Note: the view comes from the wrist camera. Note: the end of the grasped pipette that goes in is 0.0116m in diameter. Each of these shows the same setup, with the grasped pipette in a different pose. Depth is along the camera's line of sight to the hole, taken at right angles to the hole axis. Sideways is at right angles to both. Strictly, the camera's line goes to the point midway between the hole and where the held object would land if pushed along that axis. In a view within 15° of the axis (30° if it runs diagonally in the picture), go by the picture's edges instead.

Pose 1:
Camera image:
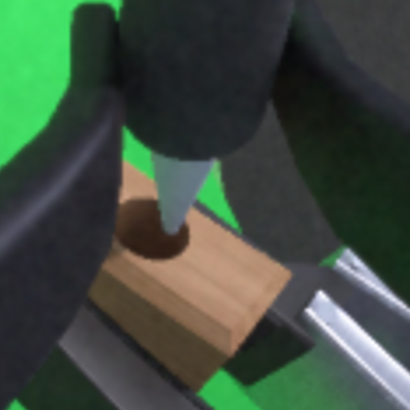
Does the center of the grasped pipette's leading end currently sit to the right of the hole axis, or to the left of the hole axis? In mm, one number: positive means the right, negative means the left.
2
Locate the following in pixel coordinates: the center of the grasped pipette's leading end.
(171, 227)
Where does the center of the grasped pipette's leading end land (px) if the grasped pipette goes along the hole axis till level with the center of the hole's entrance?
(170, 229)

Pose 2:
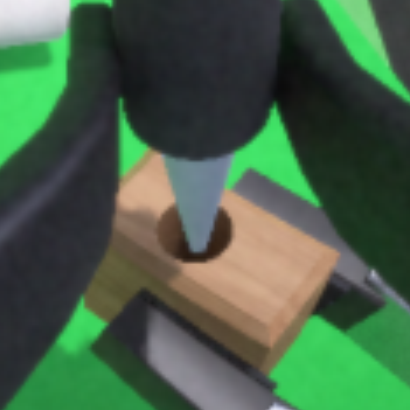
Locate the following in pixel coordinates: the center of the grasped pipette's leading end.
(198, 245)
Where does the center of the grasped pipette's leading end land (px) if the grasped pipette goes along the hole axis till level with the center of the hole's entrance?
(193, 271)
